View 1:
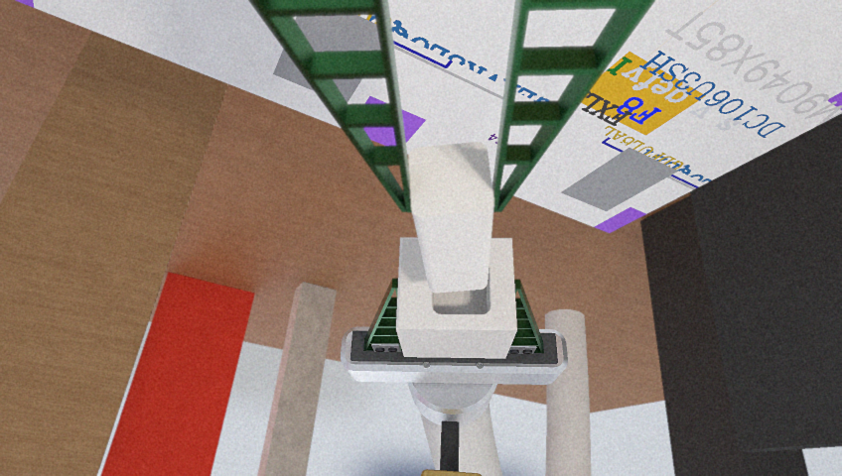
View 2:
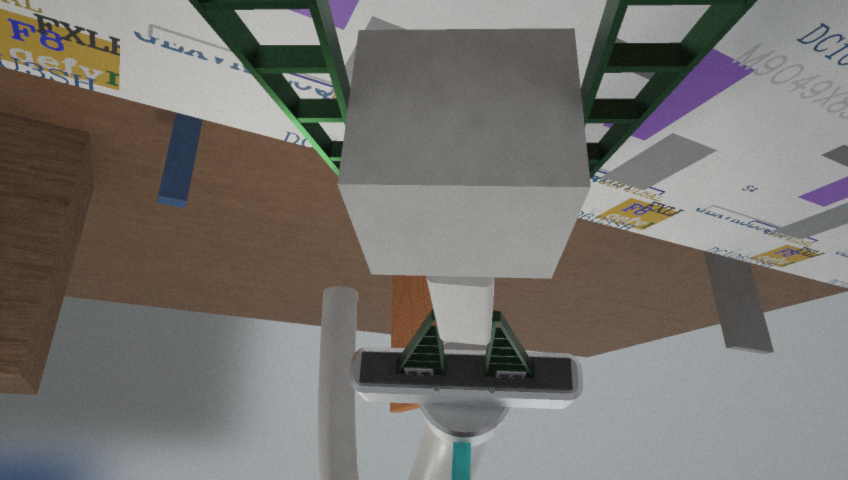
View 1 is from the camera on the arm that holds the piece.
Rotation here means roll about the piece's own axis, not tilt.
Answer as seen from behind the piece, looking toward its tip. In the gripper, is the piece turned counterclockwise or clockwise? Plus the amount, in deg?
counterclockwise, 5°
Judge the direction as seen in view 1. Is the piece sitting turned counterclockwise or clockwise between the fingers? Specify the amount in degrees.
counterclockwise, 5°
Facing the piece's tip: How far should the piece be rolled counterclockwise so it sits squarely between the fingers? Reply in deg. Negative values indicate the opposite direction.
5
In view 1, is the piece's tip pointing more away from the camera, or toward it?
away
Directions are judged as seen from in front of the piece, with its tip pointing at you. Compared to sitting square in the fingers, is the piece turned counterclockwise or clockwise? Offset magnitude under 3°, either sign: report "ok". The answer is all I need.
clockwise
